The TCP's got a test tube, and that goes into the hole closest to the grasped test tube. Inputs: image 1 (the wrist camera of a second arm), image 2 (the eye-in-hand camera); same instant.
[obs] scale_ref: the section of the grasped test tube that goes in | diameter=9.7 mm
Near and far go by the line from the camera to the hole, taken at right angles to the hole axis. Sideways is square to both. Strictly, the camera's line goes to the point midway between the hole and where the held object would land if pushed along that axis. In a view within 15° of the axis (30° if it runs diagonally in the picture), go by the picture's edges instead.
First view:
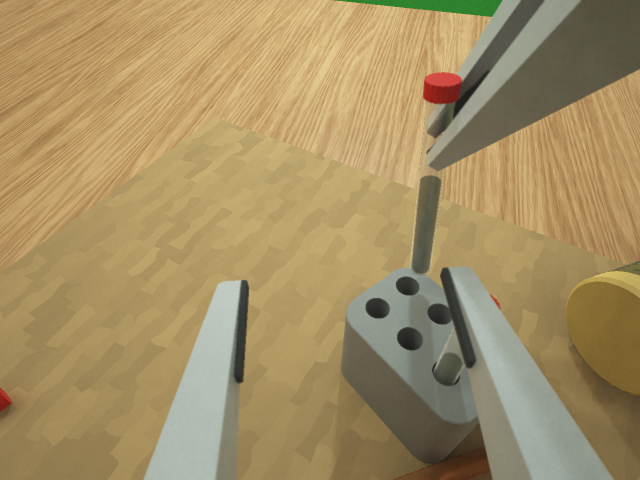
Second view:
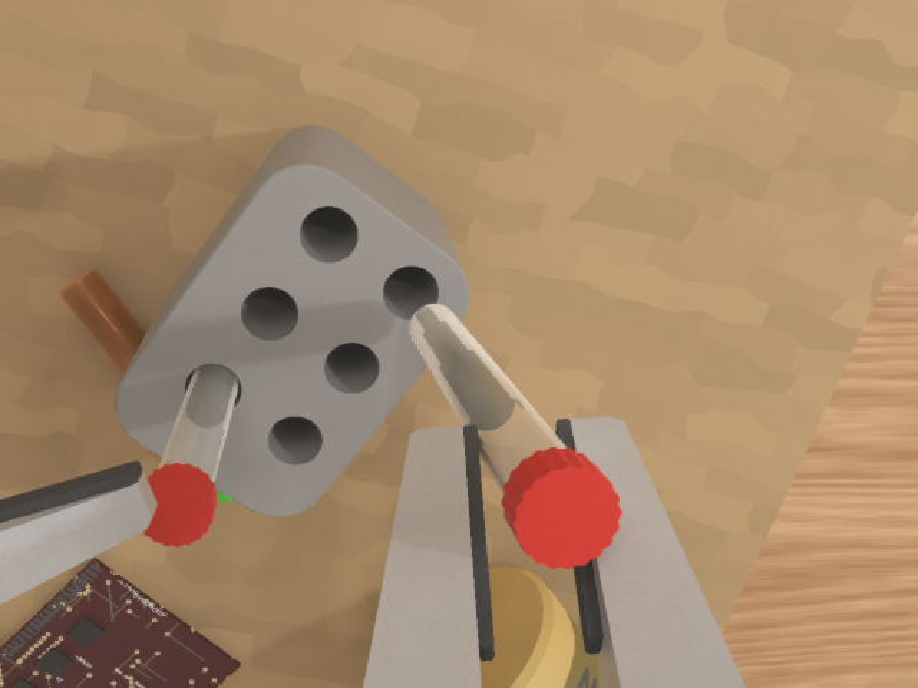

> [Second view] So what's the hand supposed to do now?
Swing the test tube's tail end 5.6° left and 4.9° to the far side, pivoting on its tip. Shift the test tube 2.7 mm left and 4.7 mm to the near side. Then push it straight in.

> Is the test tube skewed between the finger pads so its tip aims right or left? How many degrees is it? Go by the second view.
left, 9.4°
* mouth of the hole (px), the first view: (407, 285)
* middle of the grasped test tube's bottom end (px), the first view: (420, 269)
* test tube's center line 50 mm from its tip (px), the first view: (430, 182)
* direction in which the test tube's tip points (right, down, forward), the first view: [0.07, 0.74, 0.67]
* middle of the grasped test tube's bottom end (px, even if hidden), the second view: (432, 326)
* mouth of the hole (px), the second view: (411, 293)
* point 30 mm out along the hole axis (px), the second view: (422, 344)
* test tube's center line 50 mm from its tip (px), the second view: (487, 403)
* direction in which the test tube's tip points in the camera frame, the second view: [-0.19, -0.25, 0.95]
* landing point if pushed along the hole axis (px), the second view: (428, 311)
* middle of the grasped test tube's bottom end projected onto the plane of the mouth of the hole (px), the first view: (416, 281)

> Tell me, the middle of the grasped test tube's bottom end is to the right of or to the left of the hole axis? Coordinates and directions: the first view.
right

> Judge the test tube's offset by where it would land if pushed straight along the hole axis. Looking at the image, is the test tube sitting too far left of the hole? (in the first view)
No
